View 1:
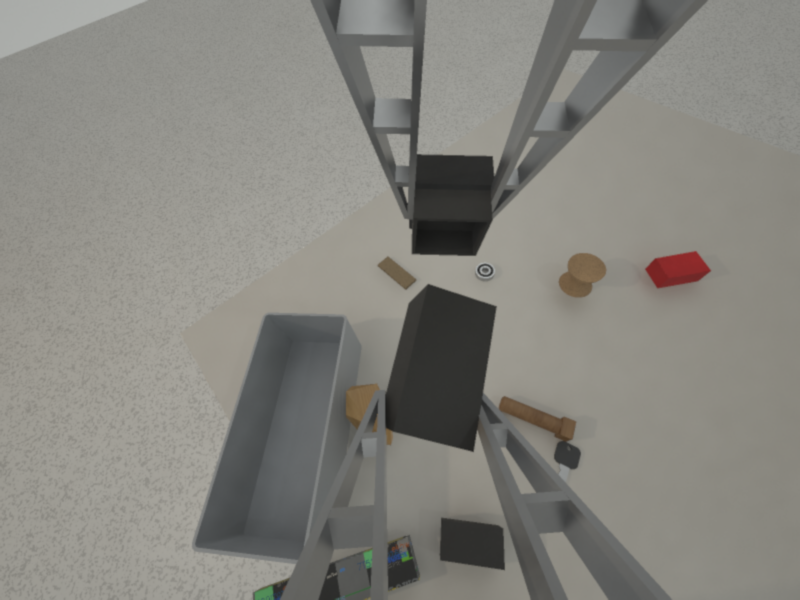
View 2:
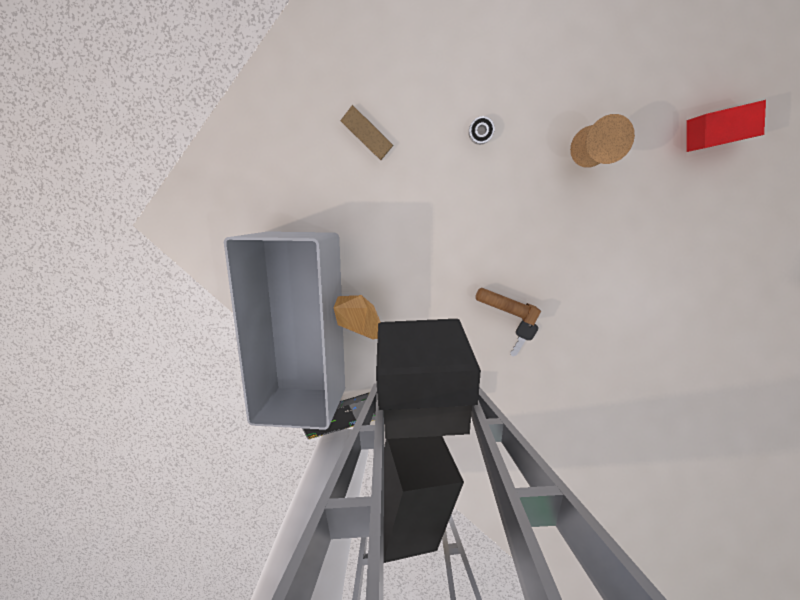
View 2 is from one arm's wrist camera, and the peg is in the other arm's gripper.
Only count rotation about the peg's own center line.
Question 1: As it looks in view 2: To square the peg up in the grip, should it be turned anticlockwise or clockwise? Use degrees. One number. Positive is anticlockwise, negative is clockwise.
-14

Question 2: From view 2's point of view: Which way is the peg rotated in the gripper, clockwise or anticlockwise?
anticlockwise

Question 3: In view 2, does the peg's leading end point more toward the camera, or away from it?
toward
